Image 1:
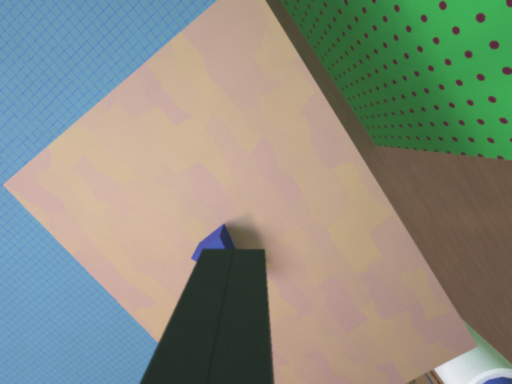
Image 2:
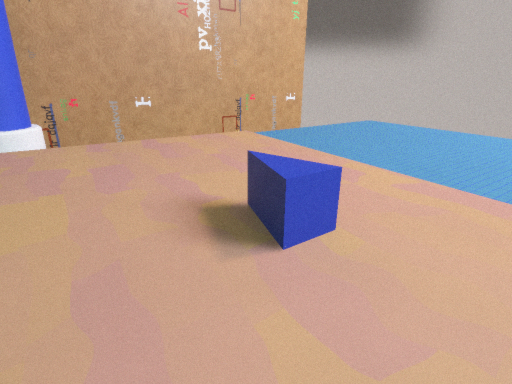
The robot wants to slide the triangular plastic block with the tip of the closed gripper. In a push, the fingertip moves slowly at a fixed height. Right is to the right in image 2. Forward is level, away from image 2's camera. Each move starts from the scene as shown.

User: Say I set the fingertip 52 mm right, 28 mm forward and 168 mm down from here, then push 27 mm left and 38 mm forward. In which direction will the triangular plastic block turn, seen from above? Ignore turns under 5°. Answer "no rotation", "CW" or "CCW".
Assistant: CW

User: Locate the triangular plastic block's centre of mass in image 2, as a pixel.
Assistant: (287, 195)

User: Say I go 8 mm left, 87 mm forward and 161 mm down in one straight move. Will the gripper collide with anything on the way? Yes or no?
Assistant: No

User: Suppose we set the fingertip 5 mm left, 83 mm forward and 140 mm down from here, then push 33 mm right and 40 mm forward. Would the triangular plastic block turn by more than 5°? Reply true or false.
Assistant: true

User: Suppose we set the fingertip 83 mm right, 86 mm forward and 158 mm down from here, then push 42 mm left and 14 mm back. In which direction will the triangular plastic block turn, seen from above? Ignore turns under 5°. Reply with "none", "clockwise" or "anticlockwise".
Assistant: clockwise

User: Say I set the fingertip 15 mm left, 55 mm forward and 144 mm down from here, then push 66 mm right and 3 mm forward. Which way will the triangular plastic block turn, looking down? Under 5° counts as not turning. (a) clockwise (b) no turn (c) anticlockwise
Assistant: c

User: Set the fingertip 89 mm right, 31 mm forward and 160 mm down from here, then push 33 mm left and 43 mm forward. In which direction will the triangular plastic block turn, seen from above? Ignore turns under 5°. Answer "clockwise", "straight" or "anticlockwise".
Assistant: anticlockwise

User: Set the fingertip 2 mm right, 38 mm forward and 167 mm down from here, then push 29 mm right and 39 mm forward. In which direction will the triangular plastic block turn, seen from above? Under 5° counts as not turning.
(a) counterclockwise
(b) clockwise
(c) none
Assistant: b
